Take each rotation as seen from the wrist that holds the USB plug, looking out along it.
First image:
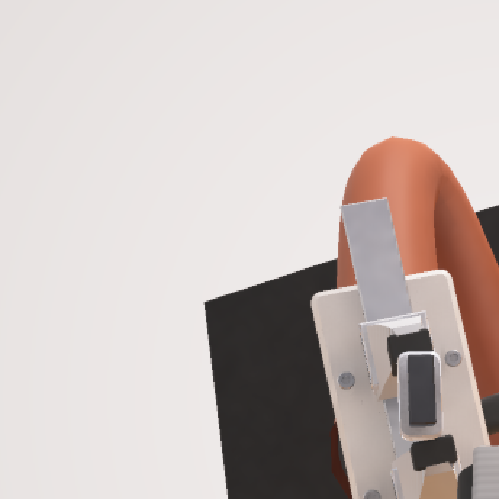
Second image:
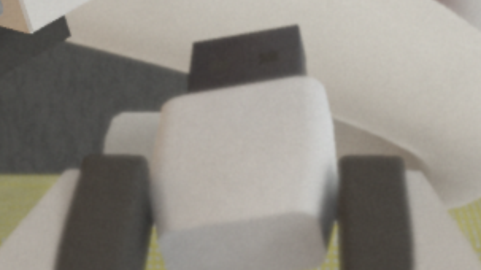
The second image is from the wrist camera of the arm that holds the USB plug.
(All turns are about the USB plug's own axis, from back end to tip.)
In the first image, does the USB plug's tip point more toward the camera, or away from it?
toward

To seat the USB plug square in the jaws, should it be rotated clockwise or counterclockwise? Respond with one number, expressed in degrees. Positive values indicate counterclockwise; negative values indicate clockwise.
-10

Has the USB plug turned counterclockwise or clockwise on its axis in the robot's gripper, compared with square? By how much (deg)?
10° counterclockwise
